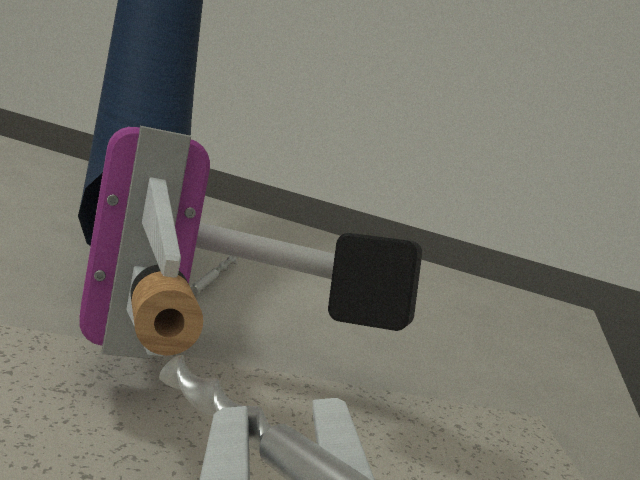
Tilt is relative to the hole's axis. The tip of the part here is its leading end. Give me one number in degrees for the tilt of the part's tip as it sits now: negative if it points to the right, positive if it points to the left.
+17°
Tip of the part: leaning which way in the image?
Left
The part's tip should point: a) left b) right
b
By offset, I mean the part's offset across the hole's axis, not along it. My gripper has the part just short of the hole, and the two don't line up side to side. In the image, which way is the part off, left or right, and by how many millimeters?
Left, 3 mm
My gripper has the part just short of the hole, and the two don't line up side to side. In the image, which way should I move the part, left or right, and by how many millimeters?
Right, 3 mm
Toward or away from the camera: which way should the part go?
Toward the camera
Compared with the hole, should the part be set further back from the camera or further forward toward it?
Further forward
